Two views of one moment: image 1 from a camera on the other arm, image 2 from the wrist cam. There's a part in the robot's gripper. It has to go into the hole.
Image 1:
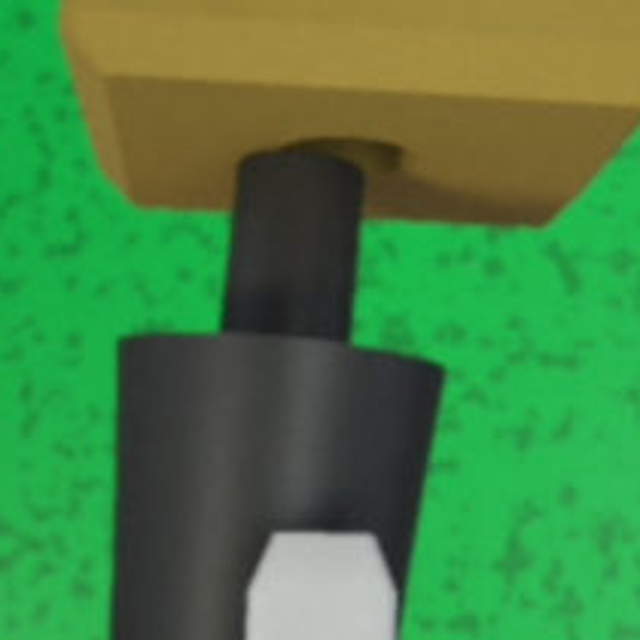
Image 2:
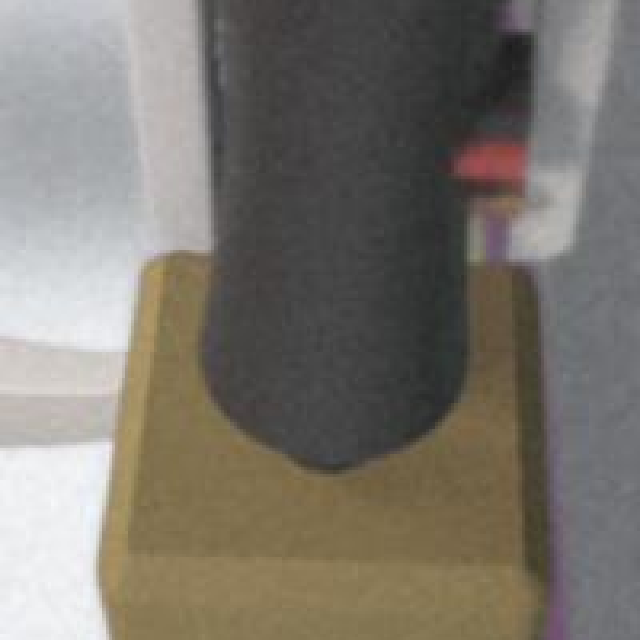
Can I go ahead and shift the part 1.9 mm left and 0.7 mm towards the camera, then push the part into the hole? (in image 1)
Not yet. That move goes the wrong way. Tilt the part's tail end 3 degrees right, pivoting on its tip. Move the part 1.9 mm right and 0.7 mm towards the camera. Then push it straight in.
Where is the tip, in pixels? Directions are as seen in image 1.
(302, 165)
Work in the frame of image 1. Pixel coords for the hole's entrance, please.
(346, 156)
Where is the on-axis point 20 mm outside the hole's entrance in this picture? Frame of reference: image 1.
(326, 633)
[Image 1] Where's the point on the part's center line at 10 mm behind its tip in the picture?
(279, 391)
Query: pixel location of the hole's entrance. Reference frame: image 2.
(315, 406)
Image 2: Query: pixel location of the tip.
(327, 431)
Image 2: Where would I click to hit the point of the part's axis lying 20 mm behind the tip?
(345, 206)
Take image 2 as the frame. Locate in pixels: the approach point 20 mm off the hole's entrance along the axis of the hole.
(316, 165)
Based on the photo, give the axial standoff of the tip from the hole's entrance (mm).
0.3
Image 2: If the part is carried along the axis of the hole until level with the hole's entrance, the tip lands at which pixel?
(327, 434)
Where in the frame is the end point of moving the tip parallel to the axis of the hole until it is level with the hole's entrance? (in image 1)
(302, 159)
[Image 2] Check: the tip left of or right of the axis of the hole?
right
